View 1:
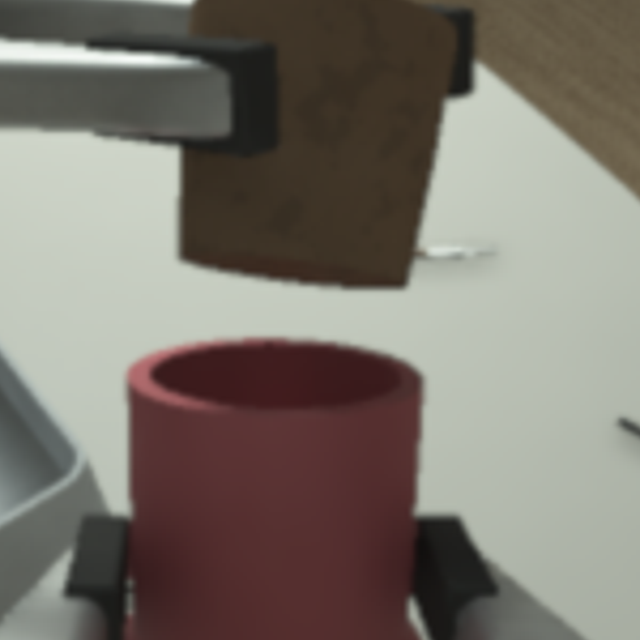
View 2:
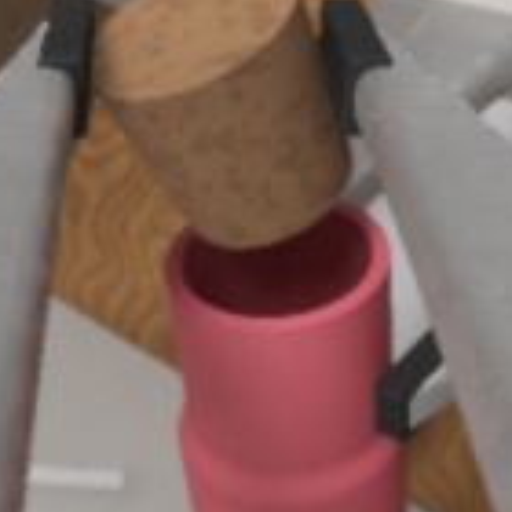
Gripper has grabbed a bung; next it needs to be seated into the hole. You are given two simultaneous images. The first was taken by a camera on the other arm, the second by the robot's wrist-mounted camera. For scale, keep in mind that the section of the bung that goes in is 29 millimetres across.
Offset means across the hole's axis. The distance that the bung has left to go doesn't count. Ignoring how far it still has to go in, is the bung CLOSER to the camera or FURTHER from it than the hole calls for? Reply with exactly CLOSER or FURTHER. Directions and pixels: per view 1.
CLOSER
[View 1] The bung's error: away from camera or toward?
Toward the camera.
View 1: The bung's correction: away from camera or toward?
Away from the camera.
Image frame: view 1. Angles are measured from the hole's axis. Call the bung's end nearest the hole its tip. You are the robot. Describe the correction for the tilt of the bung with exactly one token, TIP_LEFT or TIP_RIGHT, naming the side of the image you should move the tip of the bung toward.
TIP_RIGHT
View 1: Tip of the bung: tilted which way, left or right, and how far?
5.9° to the left
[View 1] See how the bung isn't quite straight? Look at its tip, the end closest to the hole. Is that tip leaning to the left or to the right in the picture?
Left
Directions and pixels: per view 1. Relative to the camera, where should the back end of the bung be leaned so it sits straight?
Toward the camera
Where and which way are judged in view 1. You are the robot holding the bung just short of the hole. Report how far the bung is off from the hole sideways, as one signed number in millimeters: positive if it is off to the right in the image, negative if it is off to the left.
+1.6 mm
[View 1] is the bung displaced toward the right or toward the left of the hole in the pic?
toward the right
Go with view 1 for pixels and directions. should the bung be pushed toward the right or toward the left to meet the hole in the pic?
toward the left
